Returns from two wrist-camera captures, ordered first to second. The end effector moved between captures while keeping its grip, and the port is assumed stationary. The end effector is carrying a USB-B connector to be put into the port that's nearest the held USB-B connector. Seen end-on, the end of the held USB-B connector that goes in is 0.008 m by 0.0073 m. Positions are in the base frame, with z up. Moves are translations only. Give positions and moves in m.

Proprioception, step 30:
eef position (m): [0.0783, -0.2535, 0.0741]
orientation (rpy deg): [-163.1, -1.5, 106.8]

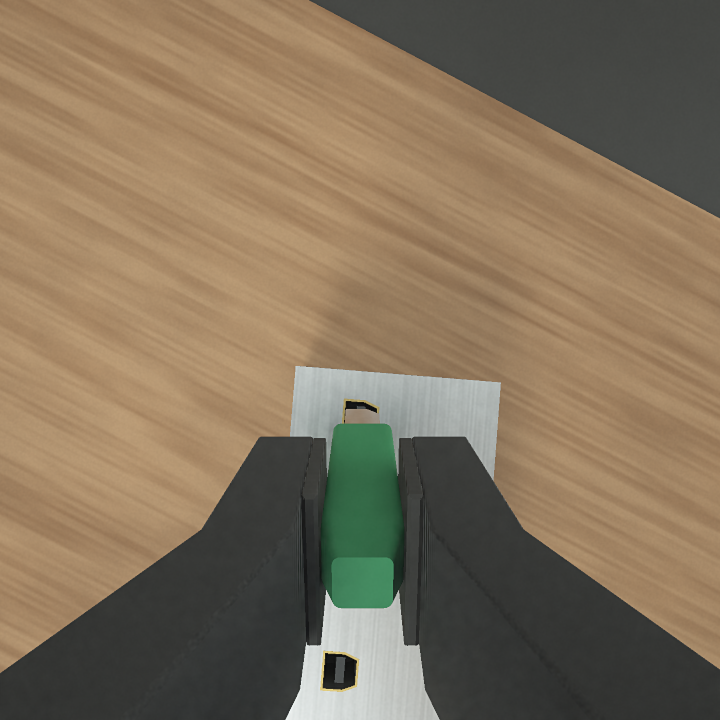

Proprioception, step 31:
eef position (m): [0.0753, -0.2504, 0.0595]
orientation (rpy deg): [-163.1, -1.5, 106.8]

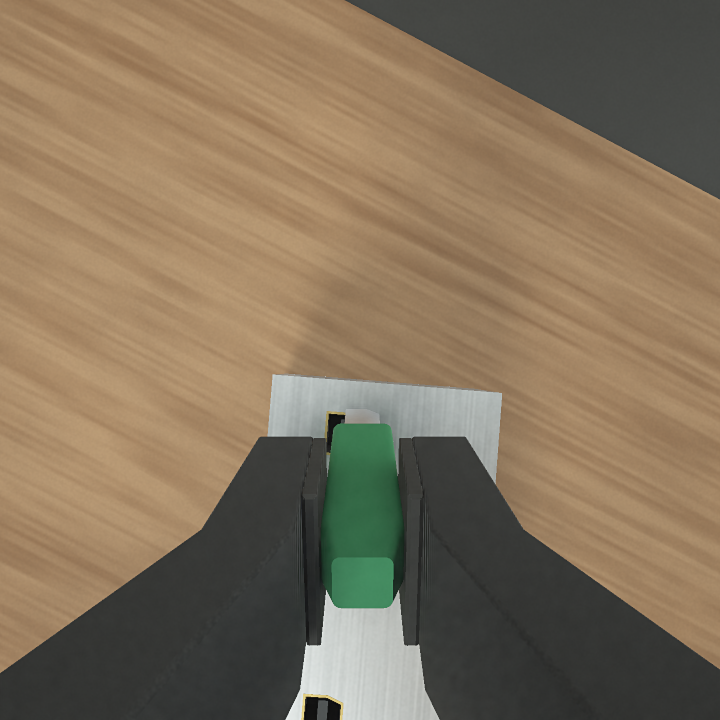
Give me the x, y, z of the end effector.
[0.0753, -0.2504, 0.0595]
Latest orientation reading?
[-163.1, -1.5, 106.8]
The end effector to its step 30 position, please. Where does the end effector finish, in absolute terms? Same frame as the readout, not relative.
[0.0783, -0.2535, 0.0741]
